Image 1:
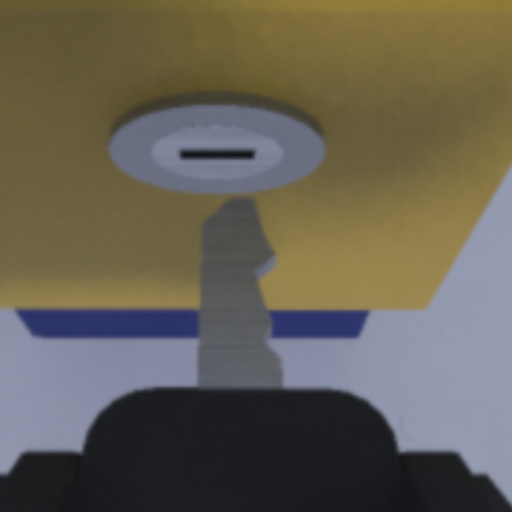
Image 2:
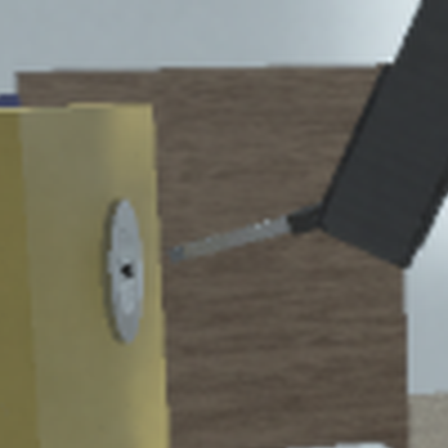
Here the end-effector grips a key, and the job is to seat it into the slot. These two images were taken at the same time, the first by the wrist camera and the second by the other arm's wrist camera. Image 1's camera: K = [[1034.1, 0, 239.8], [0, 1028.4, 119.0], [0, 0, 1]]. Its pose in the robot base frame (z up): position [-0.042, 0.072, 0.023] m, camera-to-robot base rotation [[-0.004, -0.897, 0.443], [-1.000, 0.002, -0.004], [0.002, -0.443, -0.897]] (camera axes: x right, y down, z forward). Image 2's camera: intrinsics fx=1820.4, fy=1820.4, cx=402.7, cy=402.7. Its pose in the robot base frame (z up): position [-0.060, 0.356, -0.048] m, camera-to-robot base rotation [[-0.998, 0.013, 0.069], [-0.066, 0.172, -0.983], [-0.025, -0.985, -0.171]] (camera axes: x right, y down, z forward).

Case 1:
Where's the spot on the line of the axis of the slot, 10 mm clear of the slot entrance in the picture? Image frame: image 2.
[190, 270]
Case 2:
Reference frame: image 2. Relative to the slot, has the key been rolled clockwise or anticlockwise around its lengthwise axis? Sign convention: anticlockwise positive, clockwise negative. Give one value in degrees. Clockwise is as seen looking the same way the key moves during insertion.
0
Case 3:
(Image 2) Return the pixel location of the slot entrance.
[127, 271]
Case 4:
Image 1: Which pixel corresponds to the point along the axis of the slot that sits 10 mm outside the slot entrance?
[216, 244]
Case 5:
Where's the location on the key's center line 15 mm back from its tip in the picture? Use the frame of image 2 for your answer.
[261, 231]
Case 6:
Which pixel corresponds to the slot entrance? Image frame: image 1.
[217, 153]
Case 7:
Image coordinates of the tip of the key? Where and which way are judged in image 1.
[241, 204]
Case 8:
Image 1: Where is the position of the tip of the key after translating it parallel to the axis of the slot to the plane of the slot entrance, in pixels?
[241, 145]
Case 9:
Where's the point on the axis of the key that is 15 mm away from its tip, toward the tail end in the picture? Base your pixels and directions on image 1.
[241, 339]
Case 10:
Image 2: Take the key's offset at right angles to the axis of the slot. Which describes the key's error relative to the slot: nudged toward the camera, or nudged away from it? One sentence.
It's nudged away from the camera.
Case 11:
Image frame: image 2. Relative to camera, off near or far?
Far
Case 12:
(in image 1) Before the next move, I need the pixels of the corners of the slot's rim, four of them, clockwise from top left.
[178, 148], [255, 149], [255, 158], [179, 158]
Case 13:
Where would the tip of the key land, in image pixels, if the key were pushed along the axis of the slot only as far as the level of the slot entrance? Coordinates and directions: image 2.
[130, 256]
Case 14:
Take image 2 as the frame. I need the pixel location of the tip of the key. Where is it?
[170, 255]
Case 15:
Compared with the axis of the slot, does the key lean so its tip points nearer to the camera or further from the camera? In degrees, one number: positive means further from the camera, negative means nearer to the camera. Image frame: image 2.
+2
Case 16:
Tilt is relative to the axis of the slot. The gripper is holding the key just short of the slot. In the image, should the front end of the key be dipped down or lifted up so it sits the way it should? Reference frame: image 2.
up
